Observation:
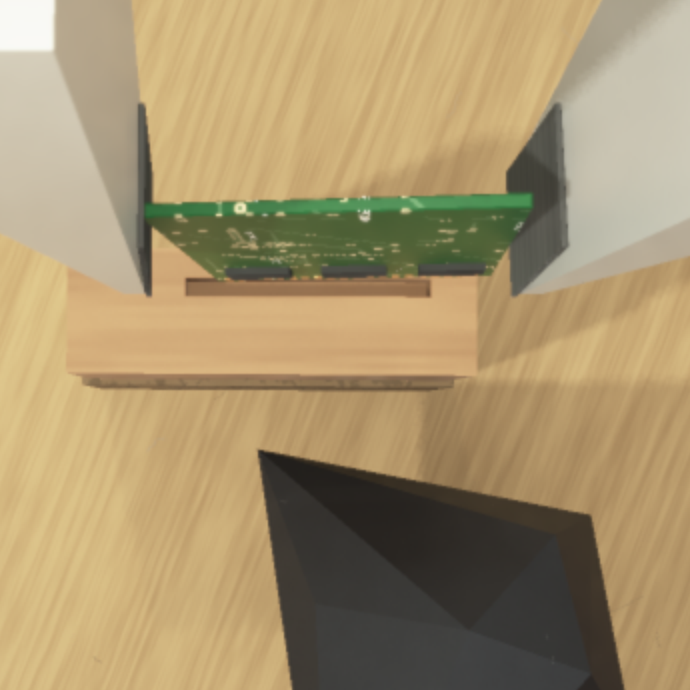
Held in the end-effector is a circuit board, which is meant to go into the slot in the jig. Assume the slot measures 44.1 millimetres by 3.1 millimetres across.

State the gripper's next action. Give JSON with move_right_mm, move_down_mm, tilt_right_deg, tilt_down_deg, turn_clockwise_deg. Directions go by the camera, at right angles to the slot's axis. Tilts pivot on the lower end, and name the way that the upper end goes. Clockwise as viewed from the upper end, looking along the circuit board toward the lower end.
{"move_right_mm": -5.5, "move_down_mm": -0.7, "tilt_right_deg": 7, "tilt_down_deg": 0, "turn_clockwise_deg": 1}
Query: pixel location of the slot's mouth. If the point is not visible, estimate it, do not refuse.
(308, 287)
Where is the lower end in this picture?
(352, 273)
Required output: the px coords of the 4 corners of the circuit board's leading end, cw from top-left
(220, 271), (488, 265), (489, 276), (220, 281)
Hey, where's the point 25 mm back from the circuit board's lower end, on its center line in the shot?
(346, 252)
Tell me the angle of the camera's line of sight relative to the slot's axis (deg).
6°
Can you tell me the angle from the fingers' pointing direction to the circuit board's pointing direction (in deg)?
11°
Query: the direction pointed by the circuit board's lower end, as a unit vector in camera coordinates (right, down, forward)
[0.15, 0.05, 0.99]
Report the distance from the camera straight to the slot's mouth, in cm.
23.6 cm
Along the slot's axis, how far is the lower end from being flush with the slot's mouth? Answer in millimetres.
Hard to tell from nearly end-on: probably 23 to 47 mm. A look from the side would help.
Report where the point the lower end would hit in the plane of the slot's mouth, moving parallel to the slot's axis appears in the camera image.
(338, 291)
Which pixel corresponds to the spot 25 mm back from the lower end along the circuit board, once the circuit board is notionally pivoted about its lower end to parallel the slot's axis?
(367, 253)
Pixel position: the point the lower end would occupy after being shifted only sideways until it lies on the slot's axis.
(317, 269)
